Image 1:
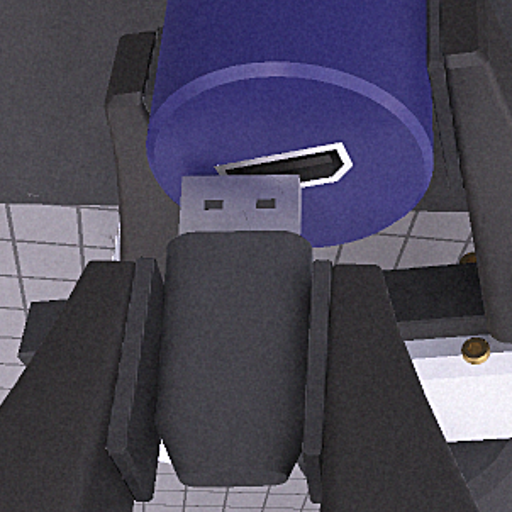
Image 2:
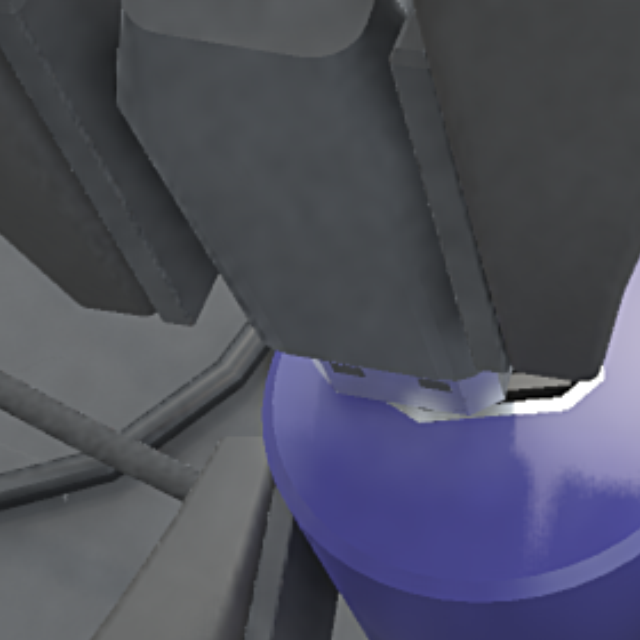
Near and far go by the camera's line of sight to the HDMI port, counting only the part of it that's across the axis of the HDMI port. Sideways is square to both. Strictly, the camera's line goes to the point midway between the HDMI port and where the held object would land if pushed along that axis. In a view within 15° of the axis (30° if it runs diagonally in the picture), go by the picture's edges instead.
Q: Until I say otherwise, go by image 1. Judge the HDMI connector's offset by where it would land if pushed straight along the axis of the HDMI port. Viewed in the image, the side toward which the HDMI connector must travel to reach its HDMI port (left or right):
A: Right
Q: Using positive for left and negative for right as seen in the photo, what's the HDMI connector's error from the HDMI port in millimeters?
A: +5.2 mm
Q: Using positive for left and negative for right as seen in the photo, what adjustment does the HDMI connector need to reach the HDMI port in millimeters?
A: -5.2 mm
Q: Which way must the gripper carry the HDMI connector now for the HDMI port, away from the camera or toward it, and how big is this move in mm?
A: Toward the camera, 2.4 mm.
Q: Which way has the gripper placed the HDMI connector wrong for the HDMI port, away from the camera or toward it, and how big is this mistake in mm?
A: Away from the camera, 2.4 mm.
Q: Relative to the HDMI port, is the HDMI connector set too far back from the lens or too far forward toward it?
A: Too far back from the lens, 2.4 mm.
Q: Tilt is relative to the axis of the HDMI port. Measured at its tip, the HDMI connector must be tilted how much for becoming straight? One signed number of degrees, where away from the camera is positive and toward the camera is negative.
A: +5°
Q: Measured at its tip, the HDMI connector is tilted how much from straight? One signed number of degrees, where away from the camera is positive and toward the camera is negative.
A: -5°
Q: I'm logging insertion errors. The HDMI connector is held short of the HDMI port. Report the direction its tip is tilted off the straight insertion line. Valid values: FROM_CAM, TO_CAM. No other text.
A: TO_CAM
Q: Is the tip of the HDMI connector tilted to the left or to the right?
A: The tip is tilted to the left.
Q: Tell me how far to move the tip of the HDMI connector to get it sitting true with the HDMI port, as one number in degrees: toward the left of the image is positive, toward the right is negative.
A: -3°
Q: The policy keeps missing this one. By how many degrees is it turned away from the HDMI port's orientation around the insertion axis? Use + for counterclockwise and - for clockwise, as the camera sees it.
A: -17°
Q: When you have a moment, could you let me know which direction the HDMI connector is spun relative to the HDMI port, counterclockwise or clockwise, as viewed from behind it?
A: Clockwise
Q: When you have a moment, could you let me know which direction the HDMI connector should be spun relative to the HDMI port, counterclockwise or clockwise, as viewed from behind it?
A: Counterclockwise
